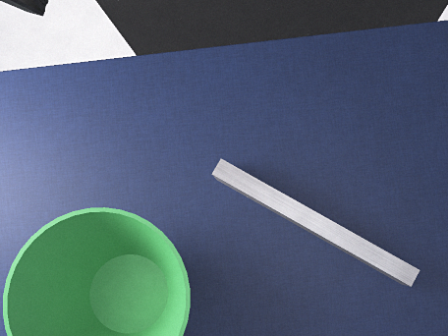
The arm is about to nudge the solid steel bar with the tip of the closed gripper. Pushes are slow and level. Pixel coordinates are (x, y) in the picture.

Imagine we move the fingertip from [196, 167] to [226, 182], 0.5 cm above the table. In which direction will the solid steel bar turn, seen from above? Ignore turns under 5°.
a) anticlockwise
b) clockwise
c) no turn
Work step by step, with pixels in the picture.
In the picture, it goes mostly right.
The center of mass is at [313, 223].
The push's line passes through the center of mass.
Pushing right, through the center of mass, slides it with almost no turn.
Answer: c
